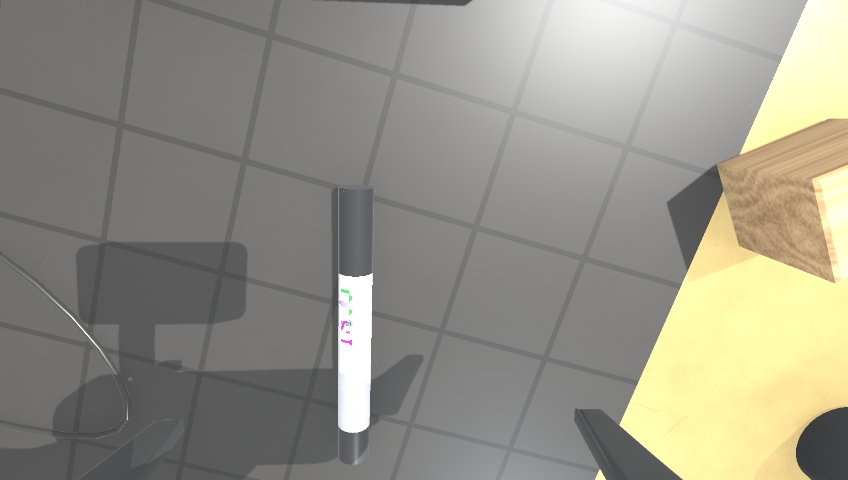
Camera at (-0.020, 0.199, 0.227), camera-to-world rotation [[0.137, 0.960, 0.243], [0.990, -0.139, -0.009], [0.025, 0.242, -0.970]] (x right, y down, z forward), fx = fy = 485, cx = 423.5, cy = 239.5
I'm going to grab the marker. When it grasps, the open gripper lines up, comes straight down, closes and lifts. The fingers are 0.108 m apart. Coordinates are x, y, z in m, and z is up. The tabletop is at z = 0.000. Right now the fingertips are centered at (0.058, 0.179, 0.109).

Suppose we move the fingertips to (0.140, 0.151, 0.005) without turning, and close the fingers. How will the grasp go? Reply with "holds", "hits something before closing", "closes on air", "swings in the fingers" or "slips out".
holds

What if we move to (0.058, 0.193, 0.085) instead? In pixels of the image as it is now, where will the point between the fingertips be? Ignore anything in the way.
(427, 370)

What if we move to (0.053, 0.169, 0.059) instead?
(358, 330)

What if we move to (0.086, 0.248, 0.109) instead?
(630, 471)

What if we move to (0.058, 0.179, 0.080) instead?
(386, 366)

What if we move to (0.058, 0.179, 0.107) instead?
(381, 415)

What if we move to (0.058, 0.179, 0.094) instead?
(383, 391)

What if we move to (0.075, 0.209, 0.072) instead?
(475, 388)
